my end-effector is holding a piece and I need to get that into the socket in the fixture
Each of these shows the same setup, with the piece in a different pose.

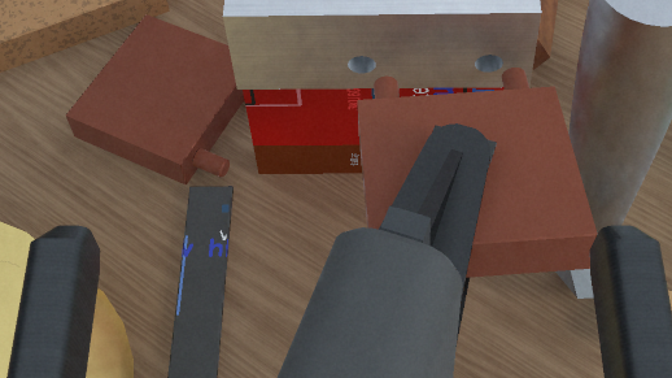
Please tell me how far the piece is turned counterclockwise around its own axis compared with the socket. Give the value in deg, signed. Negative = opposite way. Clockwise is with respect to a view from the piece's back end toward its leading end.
0
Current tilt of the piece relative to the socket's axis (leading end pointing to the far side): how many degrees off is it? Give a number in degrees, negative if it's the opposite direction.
8
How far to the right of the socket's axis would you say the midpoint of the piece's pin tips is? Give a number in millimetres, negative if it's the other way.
7
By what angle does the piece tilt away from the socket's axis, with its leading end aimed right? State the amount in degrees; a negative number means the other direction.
-5
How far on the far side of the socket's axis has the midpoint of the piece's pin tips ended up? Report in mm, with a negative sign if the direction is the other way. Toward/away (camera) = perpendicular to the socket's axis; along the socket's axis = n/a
1
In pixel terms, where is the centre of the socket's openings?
(425,64)
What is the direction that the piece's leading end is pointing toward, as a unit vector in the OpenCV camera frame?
[-0.06, -0.67, 0.74]

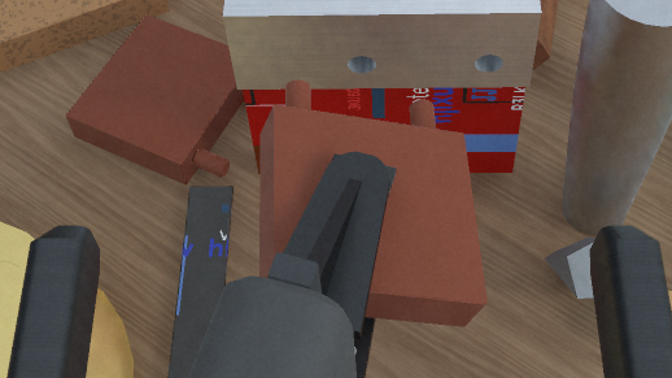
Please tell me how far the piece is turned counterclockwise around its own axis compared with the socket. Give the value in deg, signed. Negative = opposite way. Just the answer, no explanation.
-20
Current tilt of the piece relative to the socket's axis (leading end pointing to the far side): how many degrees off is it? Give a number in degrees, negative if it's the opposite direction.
0
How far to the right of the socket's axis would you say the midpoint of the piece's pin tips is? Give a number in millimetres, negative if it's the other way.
-18
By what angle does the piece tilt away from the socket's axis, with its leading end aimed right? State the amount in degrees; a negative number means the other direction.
-4
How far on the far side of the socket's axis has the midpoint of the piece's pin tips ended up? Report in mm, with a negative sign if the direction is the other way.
-2
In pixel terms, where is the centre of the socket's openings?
(425,64)
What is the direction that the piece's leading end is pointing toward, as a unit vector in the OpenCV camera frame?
[-0.04, -0.78, 0.63]

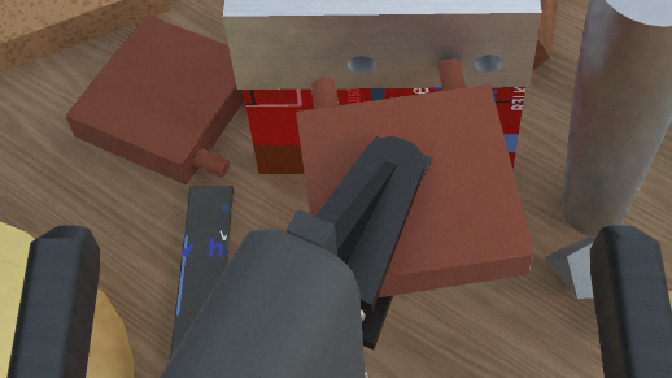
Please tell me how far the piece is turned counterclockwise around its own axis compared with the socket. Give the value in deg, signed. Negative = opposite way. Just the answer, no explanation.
0
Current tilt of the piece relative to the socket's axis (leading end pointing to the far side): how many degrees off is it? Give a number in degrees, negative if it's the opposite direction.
-5
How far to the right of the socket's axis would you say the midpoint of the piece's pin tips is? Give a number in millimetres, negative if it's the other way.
-11
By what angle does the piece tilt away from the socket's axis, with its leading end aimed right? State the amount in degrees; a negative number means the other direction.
-9
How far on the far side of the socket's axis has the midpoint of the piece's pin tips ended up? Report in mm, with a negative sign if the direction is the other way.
-1
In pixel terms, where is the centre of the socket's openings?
(425,64)
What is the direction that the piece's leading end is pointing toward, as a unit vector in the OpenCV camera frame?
[-0.14, -0.81, 0.56]

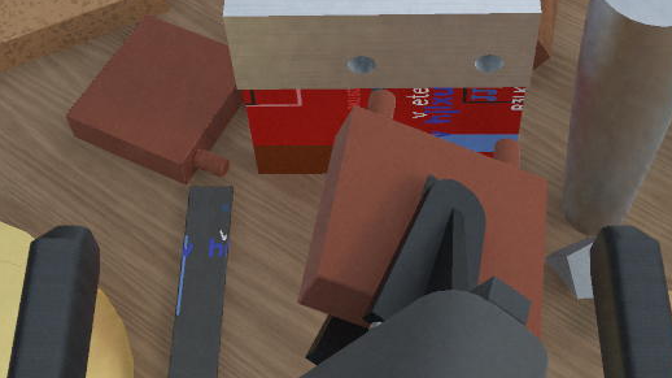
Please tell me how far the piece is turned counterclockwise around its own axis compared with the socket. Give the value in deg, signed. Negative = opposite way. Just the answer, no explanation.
-23
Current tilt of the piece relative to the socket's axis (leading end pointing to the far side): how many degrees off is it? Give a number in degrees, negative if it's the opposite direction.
7
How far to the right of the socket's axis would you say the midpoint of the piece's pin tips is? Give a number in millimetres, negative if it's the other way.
5
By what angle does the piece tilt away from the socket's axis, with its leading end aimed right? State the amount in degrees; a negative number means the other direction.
8
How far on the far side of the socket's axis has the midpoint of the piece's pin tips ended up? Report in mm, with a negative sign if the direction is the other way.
-7
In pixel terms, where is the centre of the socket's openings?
(425,64)
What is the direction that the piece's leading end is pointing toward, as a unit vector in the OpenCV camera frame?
[0.17, -0.69, 0.70]

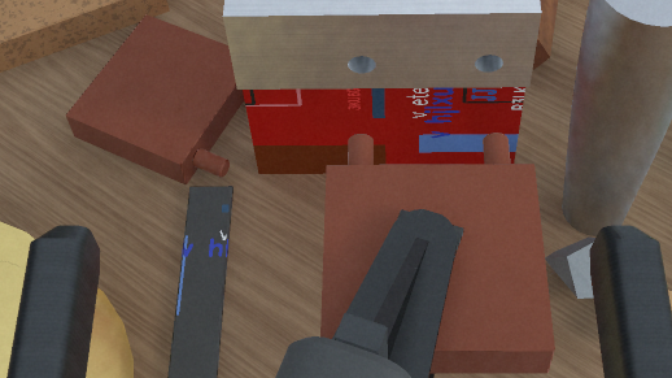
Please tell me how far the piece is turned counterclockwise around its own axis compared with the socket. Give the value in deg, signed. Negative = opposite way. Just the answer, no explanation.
0
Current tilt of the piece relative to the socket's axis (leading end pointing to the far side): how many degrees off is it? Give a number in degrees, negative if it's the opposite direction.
0
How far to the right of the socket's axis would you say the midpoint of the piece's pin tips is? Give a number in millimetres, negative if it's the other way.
0
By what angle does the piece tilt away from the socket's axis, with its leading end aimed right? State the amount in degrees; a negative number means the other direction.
0
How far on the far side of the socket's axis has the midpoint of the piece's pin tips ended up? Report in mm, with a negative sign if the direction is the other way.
0
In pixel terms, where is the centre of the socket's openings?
(425,64)
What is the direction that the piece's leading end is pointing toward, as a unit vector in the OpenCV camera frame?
[0.02, -0.77, 0.63]

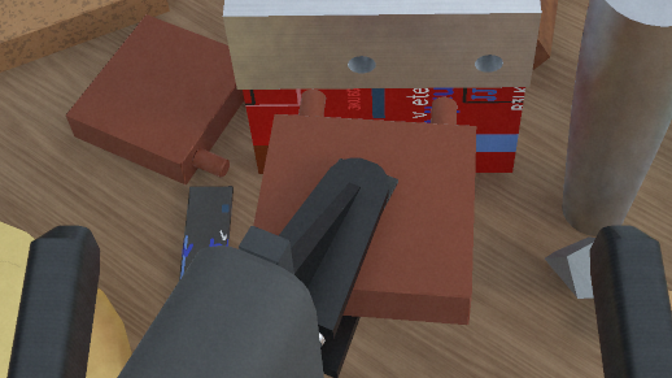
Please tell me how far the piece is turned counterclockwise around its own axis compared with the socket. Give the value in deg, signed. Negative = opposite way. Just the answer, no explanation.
0
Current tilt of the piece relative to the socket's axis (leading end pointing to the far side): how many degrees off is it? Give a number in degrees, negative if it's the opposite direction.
3
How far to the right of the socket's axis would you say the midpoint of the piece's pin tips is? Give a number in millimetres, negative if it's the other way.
-13
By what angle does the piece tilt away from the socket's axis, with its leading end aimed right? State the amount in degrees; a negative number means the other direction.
5
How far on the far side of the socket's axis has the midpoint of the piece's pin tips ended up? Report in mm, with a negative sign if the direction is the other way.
-2
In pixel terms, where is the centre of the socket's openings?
(425,64)
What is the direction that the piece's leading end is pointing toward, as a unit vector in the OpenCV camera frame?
[0.10, -0.74, 0.67]

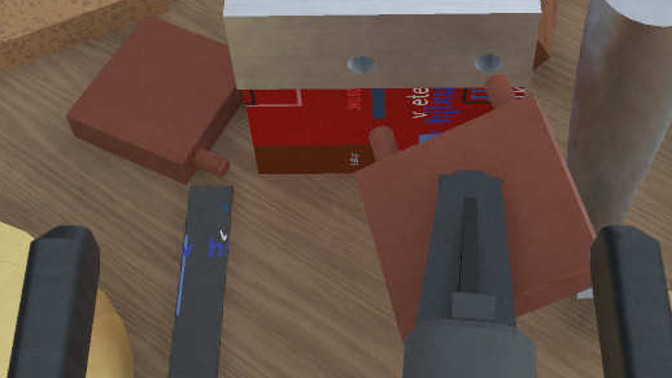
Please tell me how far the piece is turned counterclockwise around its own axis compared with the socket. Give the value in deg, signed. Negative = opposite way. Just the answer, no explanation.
22
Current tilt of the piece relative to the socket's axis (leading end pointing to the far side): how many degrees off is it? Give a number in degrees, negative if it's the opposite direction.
-4
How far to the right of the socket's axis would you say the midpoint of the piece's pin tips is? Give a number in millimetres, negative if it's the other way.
3
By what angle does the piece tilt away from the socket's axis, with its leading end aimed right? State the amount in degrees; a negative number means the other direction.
-14
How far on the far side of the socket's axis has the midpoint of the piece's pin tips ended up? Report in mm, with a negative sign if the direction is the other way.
6
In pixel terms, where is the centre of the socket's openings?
(425,64)
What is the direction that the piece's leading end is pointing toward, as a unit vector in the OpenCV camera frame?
[-0.24, -0.78, 0.58]

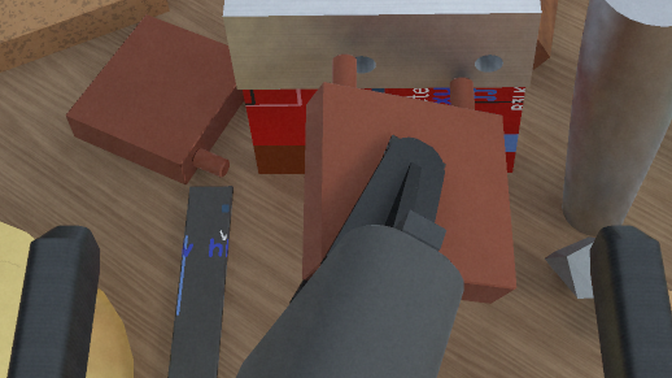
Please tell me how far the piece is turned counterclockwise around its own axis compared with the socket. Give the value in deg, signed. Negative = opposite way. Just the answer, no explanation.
-24
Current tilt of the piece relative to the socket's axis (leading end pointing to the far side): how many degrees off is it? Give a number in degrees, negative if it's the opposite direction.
-8
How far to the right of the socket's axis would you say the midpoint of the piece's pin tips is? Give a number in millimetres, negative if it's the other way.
-6
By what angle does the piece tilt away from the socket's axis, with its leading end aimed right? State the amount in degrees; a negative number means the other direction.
0
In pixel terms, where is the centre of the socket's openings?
(425,64)
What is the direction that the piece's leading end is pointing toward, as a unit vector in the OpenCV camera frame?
[0.00, -0.86, 0.52]
